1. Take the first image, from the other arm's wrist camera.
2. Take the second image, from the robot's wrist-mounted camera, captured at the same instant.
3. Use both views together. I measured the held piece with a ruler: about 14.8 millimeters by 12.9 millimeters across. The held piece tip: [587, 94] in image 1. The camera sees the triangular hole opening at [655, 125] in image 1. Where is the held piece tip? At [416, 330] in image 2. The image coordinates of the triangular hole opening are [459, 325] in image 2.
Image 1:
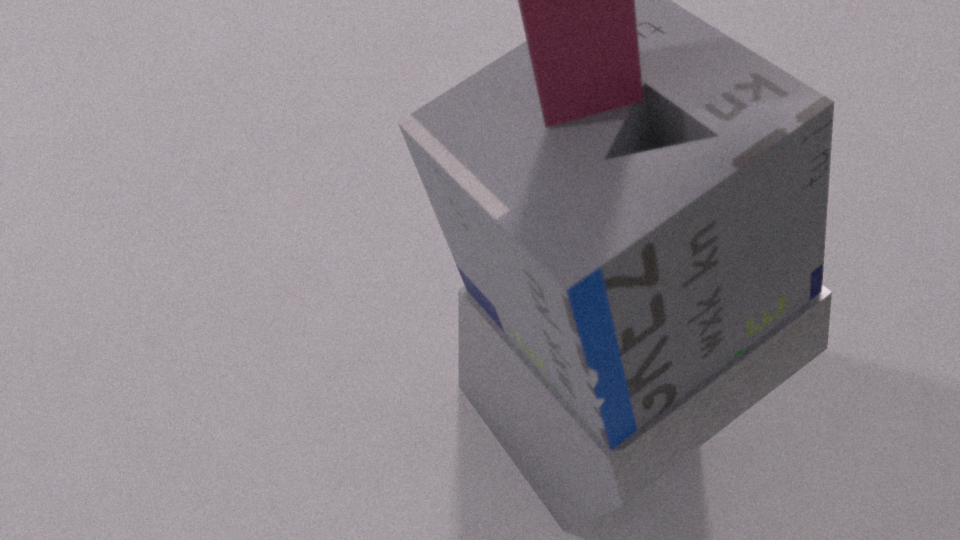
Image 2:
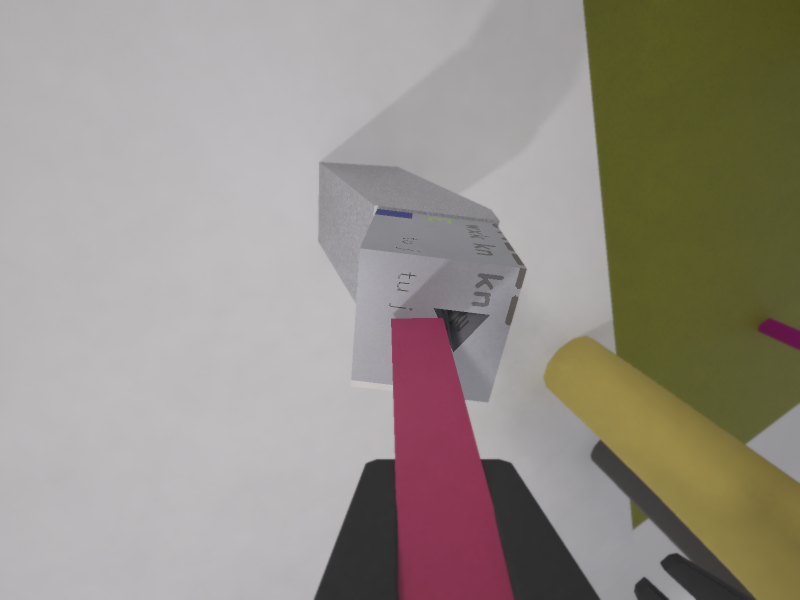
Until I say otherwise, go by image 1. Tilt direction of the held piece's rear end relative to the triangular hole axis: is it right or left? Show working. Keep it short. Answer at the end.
Leading end at [587, 94]
10 mm back along its center line: [579, 45]
If it were straight, that would be at [577, 42]
The difference has a component of 2.2 px right
At about 7.13 px/mm, that's 2.2 / 7.13 = 0.3 mm
Its rear end leans asin(0.3 / 10) = 2° that way, so its leading end points left
So: right
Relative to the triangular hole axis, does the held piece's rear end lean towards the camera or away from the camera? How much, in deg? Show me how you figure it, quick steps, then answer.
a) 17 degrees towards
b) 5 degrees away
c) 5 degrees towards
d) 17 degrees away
Leading end at [587, 94]
10 mm back along its center line: [579, 45]
If it were straight, that would be at [577, 42]
The difference has a component of 3.7 px towards the camera
At about 4.56 px/mm, that's 3.7 / 4.56 = 0.8 mm
Its rear end leans asin(0.8 / 10) = 5° that way, so its leading end points away from the camera
So: c
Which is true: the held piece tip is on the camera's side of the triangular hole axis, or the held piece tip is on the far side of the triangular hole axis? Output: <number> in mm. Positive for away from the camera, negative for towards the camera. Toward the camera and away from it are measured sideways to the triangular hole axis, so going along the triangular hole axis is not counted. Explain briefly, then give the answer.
Image 1: leading end at [587, 94], triangular hole at [655, 125]
Image 2: leading end at [416, 330], triangular hole at [459, 325]
Let g be the gap along the axis, d the offset away from image 1's camera, and s the offset to the right in image 1
s ≈ -9.0 mm
In image 1 it looks 6.1 mm out along the axis: 0.71 g + 0.7 d + 0.03 s = 6.1
In image 2 it looks -0.6 mm out along the axis: 0.52 g - 0.67 d - 0.53 s = -0.6
Solving: g = 0.6 mm, d = 8.5 mm
So: 8.5
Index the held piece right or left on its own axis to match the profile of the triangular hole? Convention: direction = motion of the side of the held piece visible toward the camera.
left
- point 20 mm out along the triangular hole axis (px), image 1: [640, 13]
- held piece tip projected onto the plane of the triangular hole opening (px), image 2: [416, 329]
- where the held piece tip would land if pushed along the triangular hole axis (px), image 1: [587, 97]
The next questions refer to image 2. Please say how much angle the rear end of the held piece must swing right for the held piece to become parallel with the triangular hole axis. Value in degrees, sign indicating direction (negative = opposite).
-5
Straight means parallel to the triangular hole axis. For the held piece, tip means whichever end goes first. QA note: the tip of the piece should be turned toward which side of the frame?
Right
